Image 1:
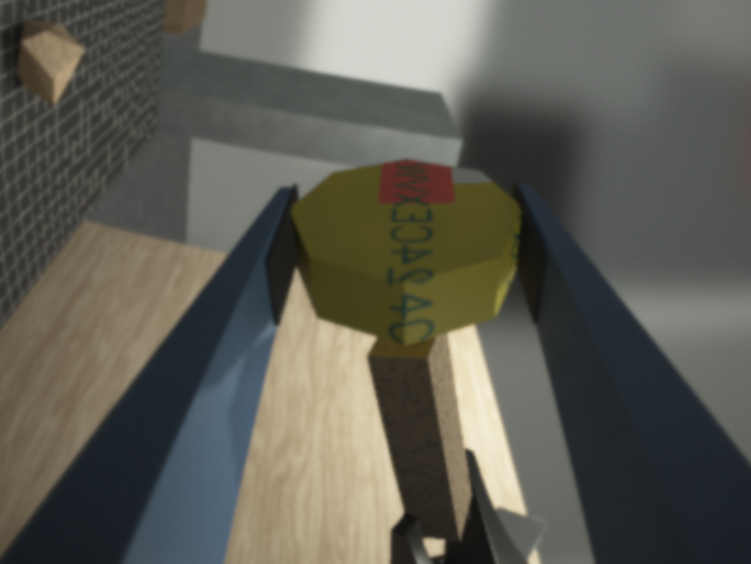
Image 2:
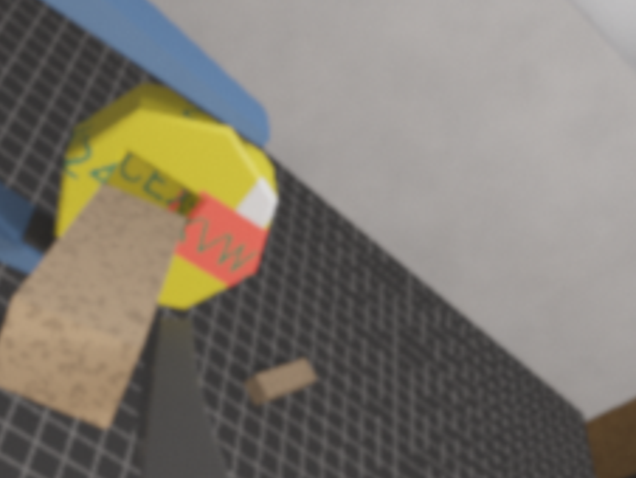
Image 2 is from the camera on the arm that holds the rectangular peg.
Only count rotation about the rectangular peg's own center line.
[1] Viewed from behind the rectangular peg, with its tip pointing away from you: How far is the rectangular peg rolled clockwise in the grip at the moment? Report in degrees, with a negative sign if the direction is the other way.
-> 21
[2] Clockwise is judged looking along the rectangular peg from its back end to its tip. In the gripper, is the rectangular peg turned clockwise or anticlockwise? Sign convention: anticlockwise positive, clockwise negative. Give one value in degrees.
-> -21
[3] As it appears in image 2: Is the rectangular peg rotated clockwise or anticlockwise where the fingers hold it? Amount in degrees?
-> Clockwise, 21°
